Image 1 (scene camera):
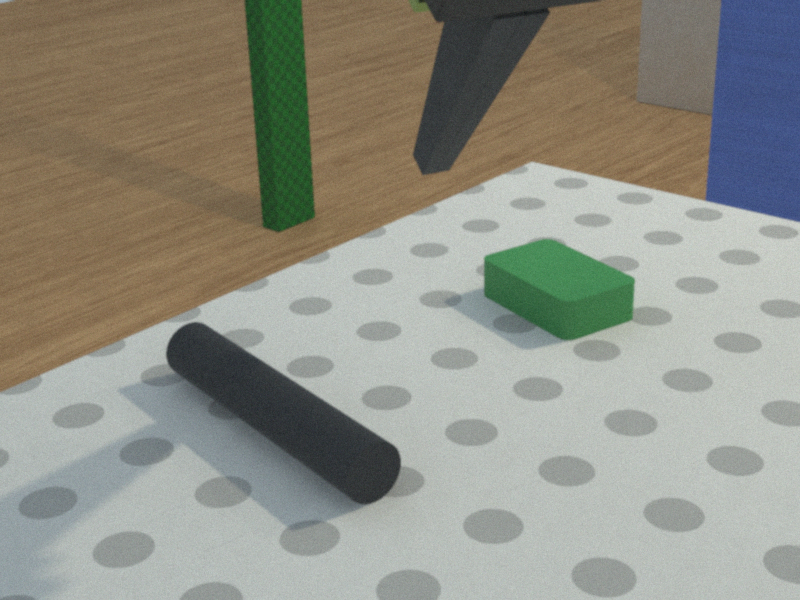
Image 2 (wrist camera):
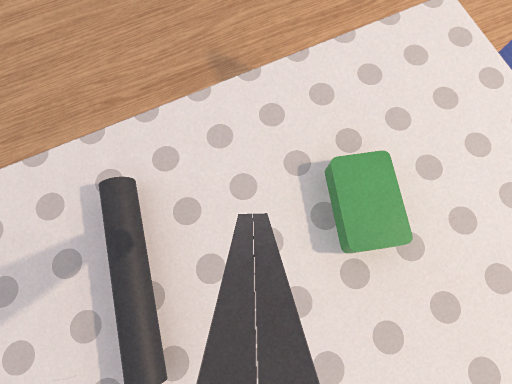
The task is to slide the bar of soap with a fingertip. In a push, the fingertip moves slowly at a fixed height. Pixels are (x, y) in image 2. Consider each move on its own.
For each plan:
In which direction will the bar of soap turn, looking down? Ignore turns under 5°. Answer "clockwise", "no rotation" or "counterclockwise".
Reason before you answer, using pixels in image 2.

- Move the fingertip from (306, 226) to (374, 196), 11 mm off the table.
Center of mass: (365, 202)
Looking along the push, its line passes 1 mm left of the center of mass.
That leaves almost no lever to turn it.
Answer: no rotation

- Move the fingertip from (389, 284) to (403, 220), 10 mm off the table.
Center of mass: (365, 202)
Looking along the push, its line passes 34 mm right of the center of mass.
Pushing on the right turns it counterclockwise.
Answer: counterclockwise

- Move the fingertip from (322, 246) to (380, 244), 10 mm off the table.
Center of mass: (365, 202)
Looking along the push, its line passes 35 mm right of the center of mass.
Pushing on the right turns it counterclockwise.
Answer: counterclockwise
